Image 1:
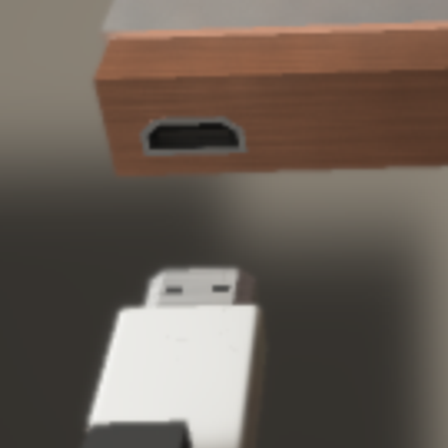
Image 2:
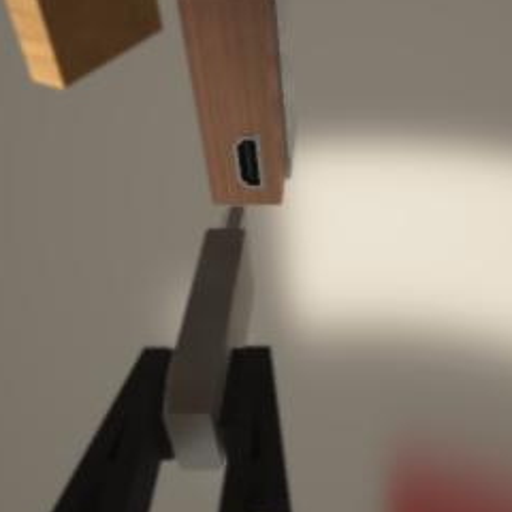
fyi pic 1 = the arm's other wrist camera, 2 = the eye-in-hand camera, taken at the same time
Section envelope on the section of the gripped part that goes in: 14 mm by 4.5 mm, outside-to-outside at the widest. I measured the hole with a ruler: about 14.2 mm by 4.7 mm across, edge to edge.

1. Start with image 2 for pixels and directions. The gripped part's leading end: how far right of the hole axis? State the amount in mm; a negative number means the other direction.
0.6
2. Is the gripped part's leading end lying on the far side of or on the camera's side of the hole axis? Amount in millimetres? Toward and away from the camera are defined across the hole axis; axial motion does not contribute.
camera's side, 6.0 mm
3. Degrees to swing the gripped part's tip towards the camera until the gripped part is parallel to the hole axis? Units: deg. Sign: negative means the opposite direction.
0
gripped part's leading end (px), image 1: (204, 280)
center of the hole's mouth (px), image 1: (192, 136)
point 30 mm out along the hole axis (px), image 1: (162, 259)
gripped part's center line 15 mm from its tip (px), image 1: (188, 361)
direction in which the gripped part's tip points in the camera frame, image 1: [-0.01, -0.62, 0.79]
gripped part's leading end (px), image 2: (237, 230)
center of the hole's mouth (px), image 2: (248, 163)
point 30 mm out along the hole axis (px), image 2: (231, 243)
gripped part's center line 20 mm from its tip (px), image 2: (222, 301)
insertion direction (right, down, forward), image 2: [-0.01, -0.62, 0.79]
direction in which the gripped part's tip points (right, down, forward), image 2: [-0.01, -0.62, 0.79]
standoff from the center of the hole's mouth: 32.0 mm
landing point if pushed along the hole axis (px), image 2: (254, 144)
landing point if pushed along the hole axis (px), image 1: (230, 146)
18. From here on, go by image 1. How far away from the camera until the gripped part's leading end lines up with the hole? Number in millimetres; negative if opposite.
-0.3
